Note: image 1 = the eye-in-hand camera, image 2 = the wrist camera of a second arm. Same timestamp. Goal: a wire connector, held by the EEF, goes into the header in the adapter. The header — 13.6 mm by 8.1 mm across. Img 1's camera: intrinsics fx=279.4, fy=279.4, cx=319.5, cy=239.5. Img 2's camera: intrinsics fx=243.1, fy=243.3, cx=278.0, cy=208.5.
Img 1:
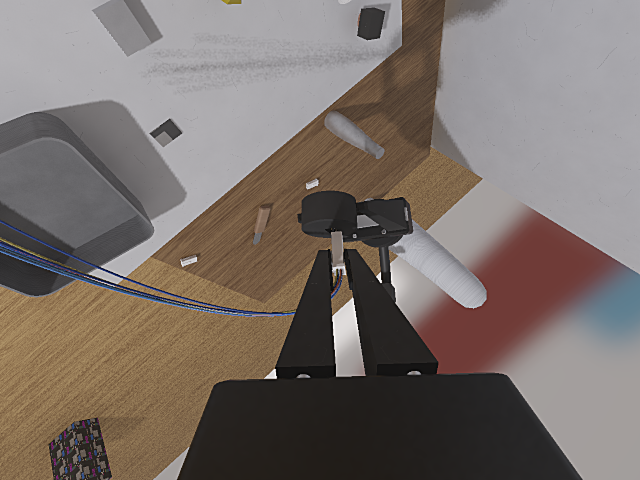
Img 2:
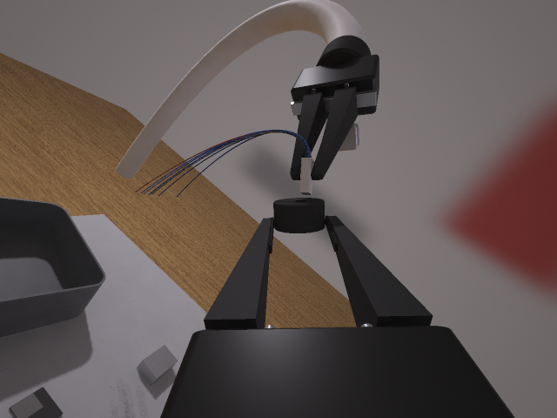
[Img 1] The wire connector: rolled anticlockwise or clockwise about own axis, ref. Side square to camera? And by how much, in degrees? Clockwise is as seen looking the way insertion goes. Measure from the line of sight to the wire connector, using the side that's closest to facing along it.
Anticlockwise, 3 degrees
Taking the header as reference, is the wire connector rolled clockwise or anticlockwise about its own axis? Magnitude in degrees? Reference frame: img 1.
Clockwise, 17 degrees
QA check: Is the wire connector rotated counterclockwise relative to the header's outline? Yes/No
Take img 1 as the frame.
No
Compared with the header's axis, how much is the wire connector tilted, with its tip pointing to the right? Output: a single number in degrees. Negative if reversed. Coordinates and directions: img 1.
-1
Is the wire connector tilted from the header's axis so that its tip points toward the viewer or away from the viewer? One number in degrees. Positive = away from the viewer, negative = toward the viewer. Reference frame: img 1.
+14
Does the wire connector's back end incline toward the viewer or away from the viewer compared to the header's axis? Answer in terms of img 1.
Toward
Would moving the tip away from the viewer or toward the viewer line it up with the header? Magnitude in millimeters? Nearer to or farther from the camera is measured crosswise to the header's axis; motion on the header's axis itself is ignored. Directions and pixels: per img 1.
Hard to tell from this view: probably between 1 mm toward and 10 mm away. I'd look again from closer, or from another side.
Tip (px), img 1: (337,236)
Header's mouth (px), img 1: (332,231)
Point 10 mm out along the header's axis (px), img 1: (333,243)
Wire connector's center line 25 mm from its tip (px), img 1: (339,267)
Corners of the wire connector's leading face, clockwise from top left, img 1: (331,231), (341,230), (342,240), (332,240)
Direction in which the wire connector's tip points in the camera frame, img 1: [-0.02, -0.86, 0.51]
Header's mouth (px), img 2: (300,201)
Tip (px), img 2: (305,193)
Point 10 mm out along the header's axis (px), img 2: (300,188)
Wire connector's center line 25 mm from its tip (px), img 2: (308,163)
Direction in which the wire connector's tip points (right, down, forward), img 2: [-0.08, 1.00, -0.05]
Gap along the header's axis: 5 mm
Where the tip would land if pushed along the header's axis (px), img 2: (305,200)
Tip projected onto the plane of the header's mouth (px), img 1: (336,229)
